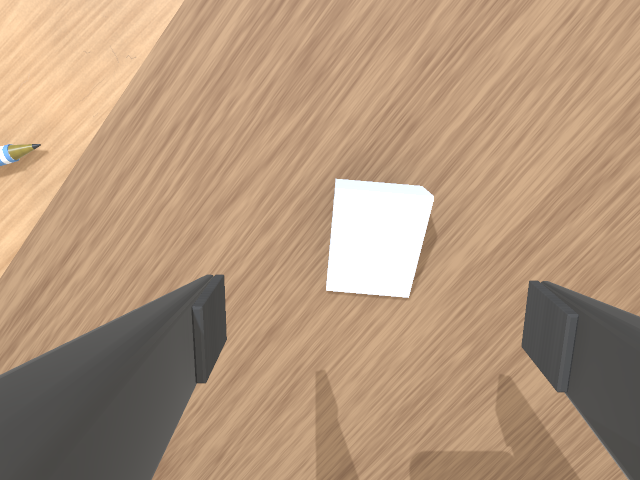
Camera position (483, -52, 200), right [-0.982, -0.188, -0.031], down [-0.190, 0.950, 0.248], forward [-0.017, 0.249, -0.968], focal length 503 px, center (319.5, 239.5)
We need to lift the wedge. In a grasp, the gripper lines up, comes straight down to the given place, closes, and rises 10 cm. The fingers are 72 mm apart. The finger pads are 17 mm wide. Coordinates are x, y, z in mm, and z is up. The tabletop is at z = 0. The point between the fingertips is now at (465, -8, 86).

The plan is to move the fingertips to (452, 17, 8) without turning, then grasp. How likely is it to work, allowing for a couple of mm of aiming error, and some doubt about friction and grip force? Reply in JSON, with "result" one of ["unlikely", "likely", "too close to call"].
{"result": "unlikely"}

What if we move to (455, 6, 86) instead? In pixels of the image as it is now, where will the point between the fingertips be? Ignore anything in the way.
(402, 368)

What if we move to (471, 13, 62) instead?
(334, 337)

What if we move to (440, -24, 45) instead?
(453, 227)
